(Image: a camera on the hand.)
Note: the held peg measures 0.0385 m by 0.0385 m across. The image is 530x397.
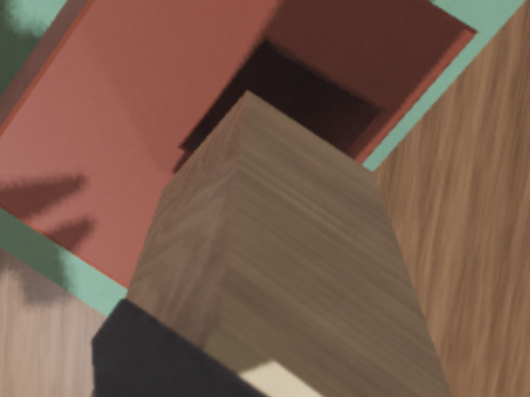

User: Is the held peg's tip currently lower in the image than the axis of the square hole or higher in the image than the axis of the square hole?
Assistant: Lower

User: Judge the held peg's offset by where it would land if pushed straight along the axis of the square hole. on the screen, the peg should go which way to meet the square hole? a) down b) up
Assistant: b

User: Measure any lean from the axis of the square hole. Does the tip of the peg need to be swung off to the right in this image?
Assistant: No.

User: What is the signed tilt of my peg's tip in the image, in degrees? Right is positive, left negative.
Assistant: 14°

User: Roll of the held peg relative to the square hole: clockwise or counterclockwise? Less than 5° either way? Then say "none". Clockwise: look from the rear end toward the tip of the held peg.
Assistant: none
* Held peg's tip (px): [261, 181]
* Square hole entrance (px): [279, 129]
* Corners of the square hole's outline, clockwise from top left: [266, 39], [382, 111], [292, 216], [182, 146]
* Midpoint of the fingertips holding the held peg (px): [235, 394]
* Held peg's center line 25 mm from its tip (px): [261, 212]
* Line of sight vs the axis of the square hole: 21°
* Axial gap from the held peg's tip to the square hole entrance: 13.2 mm
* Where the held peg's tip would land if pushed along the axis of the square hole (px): [250, 168]
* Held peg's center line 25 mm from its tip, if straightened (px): [288, 211]
